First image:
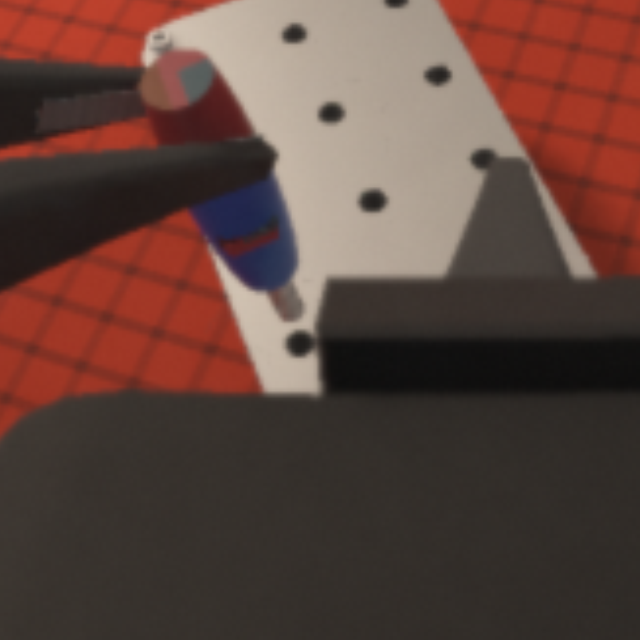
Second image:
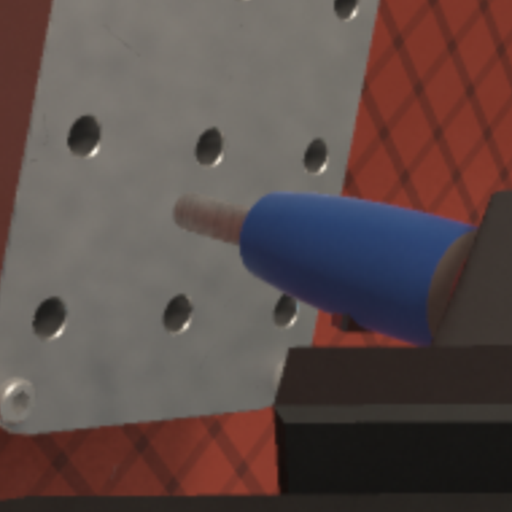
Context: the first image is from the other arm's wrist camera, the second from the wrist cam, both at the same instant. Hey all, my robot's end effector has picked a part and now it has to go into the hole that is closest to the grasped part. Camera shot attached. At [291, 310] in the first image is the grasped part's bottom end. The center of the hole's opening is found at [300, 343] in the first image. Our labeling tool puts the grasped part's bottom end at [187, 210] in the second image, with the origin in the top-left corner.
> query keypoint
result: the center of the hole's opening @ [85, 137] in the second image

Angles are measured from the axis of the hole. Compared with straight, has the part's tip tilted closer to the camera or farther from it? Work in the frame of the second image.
Farther from the camera.
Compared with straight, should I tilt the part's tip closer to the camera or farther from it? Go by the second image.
Closer to the camera.
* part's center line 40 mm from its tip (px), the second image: [413, 276]
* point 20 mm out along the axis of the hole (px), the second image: [190, 166]
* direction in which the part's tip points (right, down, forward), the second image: [-0.77, -0.15, 0.62]
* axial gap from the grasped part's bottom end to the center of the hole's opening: 21 mm
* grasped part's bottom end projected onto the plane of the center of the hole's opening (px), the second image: [76, 177]
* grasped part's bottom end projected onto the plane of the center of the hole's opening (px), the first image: [308, 367]
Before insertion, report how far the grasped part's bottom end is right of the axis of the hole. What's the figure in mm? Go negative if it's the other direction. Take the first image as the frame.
0
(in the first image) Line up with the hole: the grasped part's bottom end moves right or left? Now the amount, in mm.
0 mm
